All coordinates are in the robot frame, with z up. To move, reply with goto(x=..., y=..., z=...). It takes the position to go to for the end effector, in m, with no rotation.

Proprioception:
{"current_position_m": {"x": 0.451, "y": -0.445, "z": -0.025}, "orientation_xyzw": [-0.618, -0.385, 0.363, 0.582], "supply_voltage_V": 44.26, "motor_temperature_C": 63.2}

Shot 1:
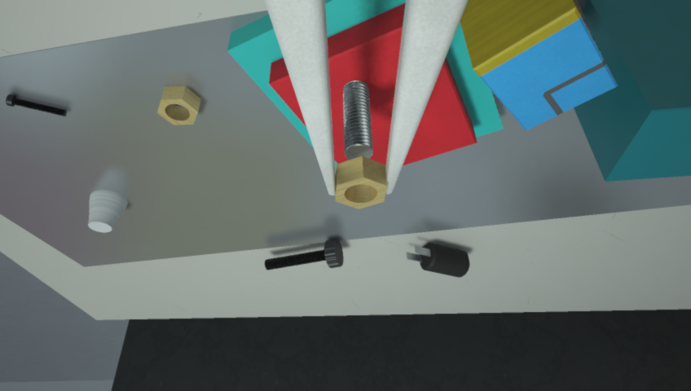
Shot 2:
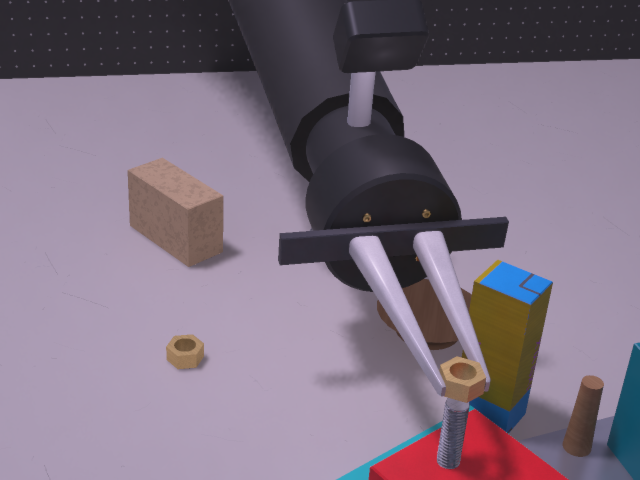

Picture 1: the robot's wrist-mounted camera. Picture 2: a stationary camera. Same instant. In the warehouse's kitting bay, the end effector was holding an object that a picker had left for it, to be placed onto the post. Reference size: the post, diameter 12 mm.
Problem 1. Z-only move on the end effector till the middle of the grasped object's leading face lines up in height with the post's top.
goto(x=0.451, y=-0.445, z=-0.034)
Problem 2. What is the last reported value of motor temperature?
63.2 C
